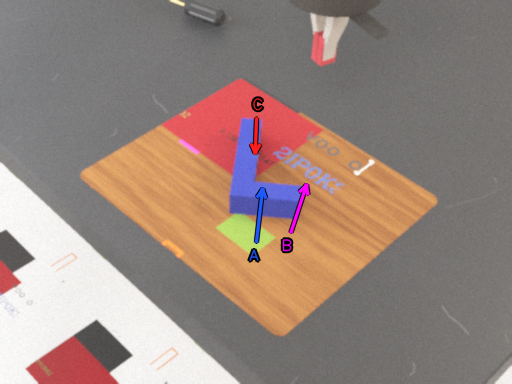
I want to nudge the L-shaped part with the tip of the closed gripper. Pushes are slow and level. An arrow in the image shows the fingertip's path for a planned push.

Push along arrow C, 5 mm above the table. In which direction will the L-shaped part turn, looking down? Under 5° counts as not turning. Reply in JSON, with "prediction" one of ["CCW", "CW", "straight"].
{"prediction": "straight"}
